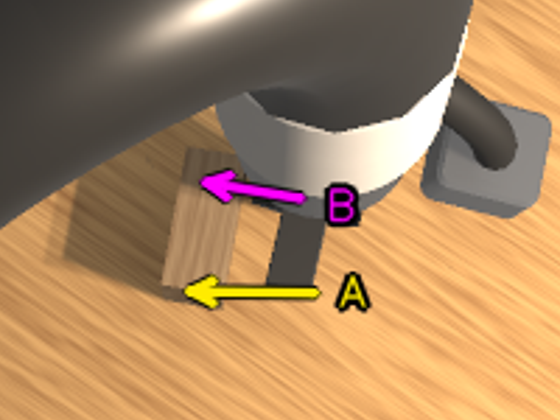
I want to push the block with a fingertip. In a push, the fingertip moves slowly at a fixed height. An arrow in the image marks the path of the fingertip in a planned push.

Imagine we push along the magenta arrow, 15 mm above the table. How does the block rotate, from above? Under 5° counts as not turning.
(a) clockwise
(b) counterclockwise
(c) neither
b

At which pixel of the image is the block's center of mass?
(204, 228)

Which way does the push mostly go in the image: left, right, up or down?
left
